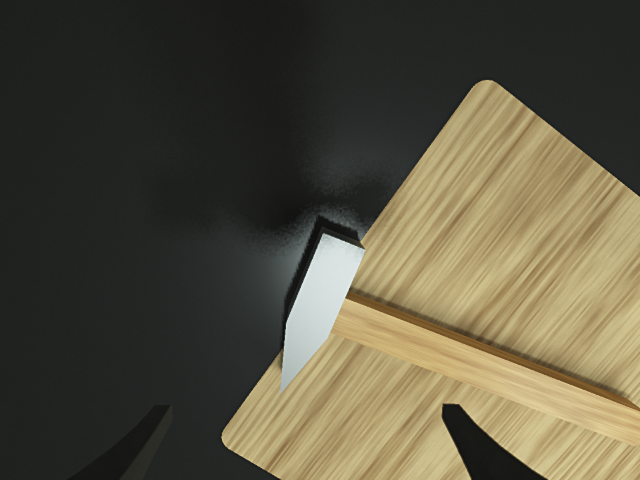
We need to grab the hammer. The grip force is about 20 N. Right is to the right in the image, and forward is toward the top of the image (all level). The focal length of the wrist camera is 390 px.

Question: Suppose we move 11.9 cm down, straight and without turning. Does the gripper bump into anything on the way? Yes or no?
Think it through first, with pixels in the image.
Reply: Path of the gripper's tip: (308, 410) to (309, 294)
Height above the table: 14.7 cm to 2.8 cm
Nothing is in the way.
Answer: No

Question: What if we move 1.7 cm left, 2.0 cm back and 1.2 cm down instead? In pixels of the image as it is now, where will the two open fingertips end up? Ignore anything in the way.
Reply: (141, 441) and (382, 439)

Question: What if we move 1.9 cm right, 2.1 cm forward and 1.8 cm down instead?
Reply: (241, 326) and (481, 326)

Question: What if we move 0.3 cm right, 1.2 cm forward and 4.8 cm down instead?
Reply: (216, 319) and (414, 319)

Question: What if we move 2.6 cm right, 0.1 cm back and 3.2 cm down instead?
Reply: (266, 363) and (480, 363)

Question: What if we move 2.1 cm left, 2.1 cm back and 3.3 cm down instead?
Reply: (152, 410) and (363, 409)

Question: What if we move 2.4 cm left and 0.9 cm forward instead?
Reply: (94, 385) and (369, 384)

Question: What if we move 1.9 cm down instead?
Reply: (190, 380) and (425, 379)
